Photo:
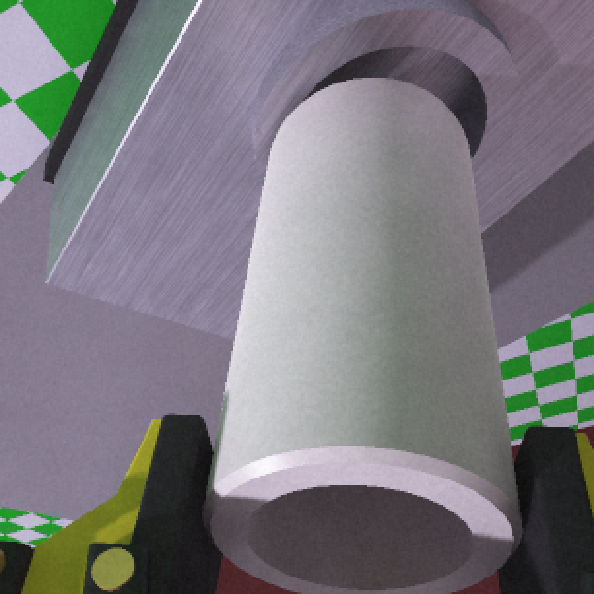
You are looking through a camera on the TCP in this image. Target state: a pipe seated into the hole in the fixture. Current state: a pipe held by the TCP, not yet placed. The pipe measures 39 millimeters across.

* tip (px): (366, 176)
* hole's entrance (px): (385, 141)
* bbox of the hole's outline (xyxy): [286, 46, 487, 215]
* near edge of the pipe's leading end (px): (344, 81)
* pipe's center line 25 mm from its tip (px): (364, 259)
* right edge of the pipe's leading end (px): (469, 151)
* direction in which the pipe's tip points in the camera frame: [0.11, -0.78, 0.62]
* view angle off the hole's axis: 41 degrees
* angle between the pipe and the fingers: 0 degrees
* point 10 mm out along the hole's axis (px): (395, 176)
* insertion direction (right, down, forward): [-0.09, -0.86, 0.50]
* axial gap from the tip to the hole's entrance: 5.9 mm
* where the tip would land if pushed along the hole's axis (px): (361, 156)
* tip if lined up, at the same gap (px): (391, 162)

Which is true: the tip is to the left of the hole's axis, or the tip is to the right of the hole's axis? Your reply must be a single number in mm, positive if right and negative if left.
-5.1

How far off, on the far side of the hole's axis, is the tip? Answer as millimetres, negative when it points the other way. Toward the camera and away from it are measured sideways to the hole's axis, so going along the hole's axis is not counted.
1.5

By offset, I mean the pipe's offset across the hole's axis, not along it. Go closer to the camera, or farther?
Closer.

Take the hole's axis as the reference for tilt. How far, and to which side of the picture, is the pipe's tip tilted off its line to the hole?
8° to the right

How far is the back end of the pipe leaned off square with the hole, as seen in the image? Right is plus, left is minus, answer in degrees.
-8°

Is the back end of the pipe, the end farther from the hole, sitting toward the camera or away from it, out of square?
Toward the camera

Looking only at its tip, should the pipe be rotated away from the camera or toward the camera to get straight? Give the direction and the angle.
Toward the camera, 11°
